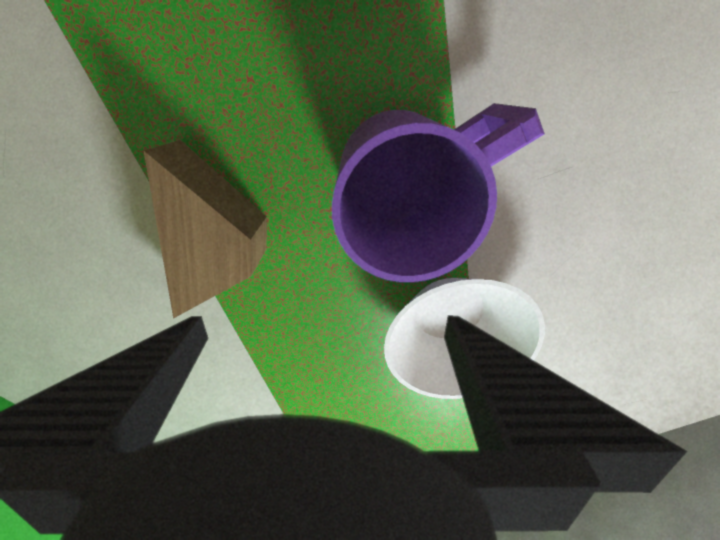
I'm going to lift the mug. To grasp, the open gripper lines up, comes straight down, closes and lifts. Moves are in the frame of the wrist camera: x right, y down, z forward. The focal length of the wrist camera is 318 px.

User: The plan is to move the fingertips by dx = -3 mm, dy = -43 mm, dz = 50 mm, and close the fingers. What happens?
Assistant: It's held firmly, and lifts cleanly.

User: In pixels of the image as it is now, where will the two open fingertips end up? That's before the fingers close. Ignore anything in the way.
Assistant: (252, 214) and (410, 214)

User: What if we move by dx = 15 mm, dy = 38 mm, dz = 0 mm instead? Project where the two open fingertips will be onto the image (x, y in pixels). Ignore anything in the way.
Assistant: (253, 451) and (493, 450)

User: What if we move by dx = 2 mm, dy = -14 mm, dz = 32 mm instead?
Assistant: (249, 278) and (429, 278)
